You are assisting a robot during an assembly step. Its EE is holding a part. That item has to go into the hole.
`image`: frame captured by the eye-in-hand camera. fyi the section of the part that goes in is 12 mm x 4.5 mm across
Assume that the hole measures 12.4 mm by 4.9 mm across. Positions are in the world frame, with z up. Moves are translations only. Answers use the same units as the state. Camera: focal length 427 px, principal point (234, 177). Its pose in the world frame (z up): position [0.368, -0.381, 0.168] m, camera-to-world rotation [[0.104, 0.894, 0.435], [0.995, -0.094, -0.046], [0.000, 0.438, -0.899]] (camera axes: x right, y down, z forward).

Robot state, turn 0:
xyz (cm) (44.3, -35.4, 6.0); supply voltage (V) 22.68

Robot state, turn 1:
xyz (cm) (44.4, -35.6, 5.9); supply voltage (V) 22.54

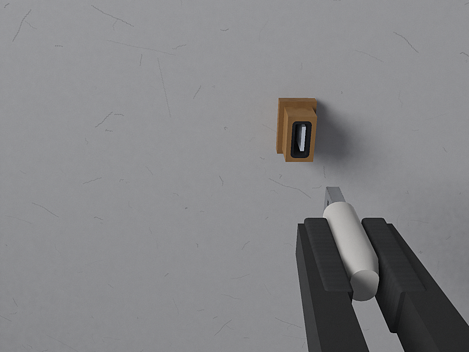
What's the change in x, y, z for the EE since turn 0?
(0.1, -0.2, -0.1)
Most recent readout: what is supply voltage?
22.54 V
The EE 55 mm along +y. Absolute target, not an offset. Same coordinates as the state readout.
(44.4, -30.1, 5.9)
